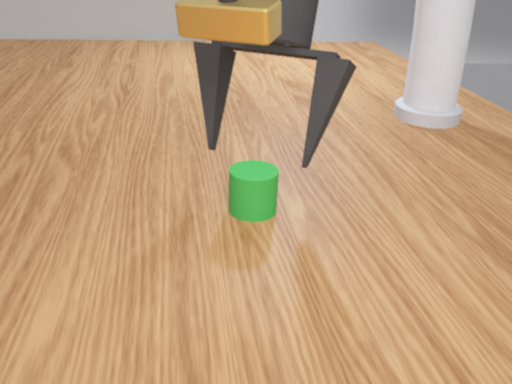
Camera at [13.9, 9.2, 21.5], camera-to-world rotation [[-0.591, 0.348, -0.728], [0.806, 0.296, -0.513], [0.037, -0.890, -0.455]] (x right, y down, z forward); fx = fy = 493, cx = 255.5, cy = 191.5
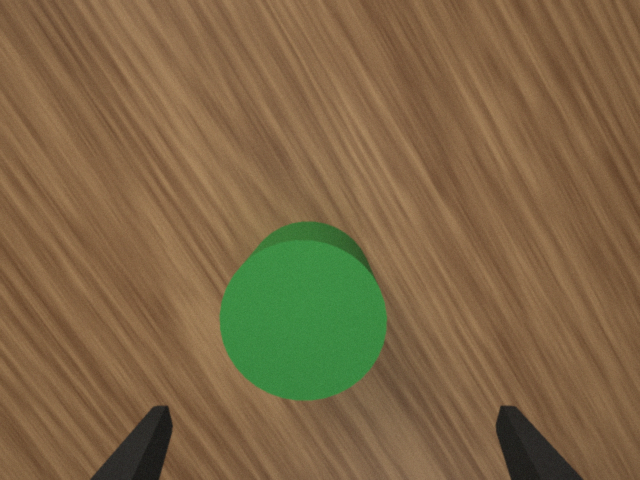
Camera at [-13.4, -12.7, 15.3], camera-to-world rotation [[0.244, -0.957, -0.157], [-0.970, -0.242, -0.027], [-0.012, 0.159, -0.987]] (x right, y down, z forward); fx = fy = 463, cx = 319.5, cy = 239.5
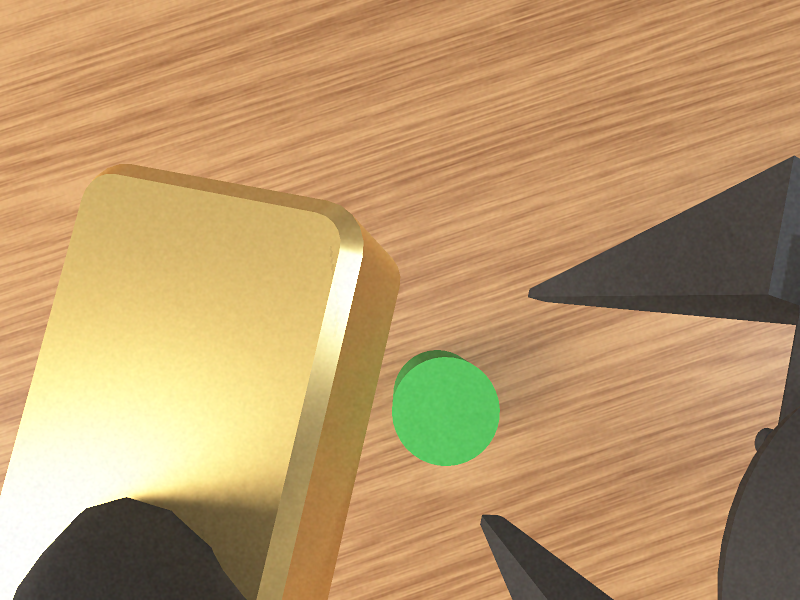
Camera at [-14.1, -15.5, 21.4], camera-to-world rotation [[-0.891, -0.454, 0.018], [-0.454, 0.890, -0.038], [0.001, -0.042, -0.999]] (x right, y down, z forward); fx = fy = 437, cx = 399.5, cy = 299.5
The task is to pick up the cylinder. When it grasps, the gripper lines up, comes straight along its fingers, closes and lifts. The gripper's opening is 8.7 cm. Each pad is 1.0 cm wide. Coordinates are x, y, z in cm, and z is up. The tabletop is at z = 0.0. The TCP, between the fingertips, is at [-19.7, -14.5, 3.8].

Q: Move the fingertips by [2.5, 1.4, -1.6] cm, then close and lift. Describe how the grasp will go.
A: It's held firmly, and lifts cleanly.

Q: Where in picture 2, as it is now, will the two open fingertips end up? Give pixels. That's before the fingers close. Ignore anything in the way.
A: [160, 299] and [458, 299]

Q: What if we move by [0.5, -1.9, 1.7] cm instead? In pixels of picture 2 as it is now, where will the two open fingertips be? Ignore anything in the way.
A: [231, 455] and [612, 456]

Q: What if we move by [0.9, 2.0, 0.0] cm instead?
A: [102, 367] and [434, 366]
